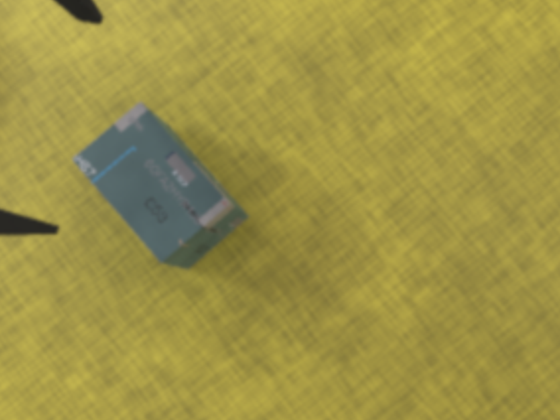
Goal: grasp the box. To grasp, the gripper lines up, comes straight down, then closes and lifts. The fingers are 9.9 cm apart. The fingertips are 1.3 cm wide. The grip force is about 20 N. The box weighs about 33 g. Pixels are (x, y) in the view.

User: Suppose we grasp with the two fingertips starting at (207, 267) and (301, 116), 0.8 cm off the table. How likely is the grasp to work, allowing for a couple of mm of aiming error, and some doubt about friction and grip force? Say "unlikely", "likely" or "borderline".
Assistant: unlikely
